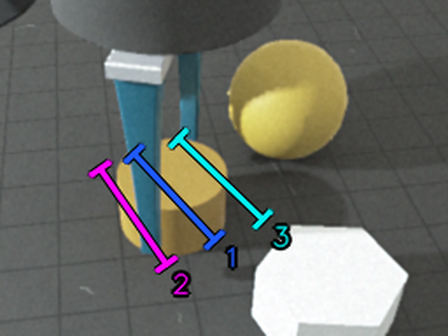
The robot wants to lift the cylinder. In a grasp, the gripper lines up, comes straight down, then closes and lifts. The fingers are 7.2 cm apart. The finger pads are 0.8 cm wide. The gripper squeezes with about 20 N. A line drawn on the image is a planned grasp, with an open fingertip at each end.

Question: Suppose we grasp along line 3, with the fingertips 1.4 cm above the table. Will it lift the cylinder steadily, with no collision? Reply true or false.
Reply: false
